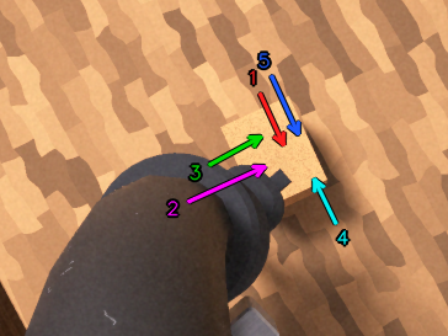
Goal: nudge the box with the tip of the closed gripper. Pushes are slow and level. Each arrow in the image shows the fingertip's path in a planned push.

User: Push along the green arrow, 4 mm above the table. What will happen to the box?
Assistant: It slides, and turns clockwise by about 40° (seen from above).
